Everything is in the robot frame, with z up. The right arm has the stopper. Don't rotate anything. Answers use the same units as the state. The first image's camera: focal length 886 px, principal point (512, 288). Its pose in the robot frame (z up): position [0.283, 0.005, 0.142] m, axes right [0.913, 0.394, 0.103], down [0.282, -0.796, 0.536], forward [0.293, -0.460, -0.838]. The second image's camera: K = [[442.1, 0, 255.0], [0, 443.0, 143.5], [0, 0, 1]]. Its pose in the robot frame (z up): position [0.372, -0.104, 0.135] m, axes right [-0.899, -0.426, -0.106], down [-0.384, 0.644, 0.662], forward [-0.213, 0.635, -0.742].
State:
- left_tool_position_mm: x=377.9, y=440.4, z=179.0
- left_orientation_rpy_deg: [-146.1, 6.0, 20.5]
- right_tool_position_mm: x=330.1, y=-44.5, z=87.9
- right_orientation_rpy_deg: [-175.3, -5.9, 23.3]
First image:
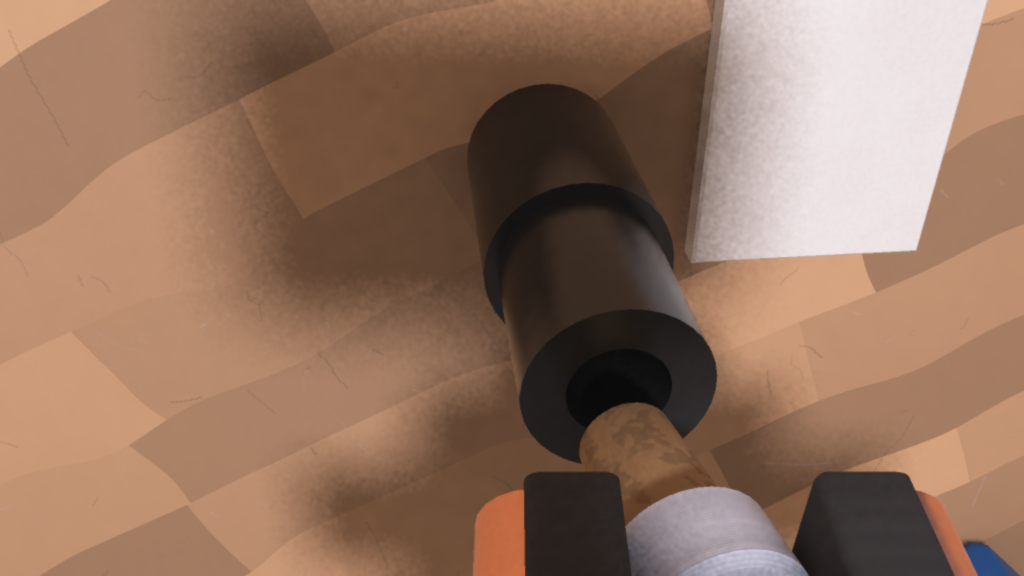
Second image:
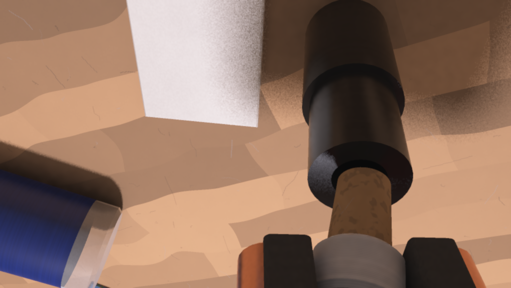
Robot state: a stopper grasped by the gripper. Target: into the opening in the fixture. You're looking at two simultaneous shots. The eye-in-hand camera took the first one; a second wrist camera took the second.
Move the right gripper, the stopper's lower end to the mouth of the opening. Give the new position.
x=328.7, y=-41.3, z=83.2

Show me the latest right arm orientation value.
[-175.3, -5.9, 23.3]
